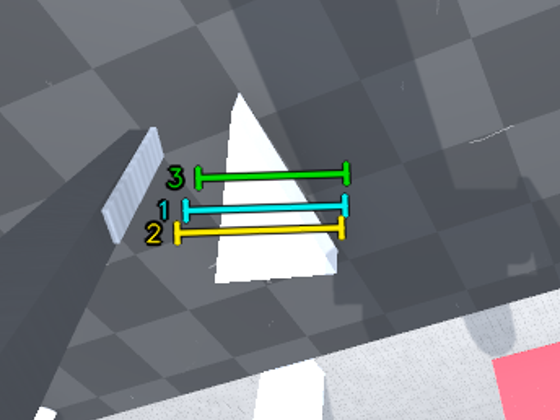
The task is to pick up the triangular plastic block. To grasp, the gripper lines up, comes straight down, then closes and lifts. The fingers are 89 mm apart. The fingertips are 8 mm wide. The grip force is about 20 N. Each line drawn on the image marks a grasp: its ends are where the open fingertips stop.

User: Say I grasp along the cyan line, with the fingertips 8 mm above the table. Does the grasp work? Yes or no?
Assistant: Yes
